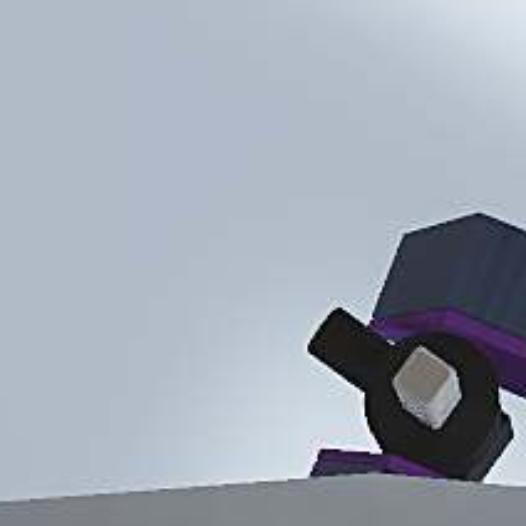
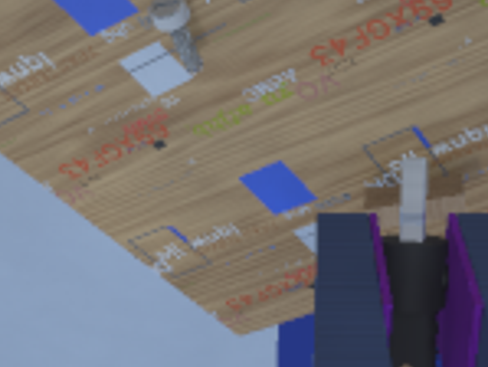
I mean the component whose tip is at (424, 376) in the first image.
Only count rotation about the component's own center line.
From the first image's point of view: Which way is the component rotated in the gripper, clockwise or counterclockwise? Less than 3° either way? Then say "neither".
clockwise
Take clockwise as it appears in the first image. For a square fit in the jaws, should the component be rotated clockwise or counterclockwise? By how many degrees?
counterclockwise, 15.1°
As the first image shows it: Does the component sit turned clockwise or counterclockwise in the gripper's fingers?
clockwise
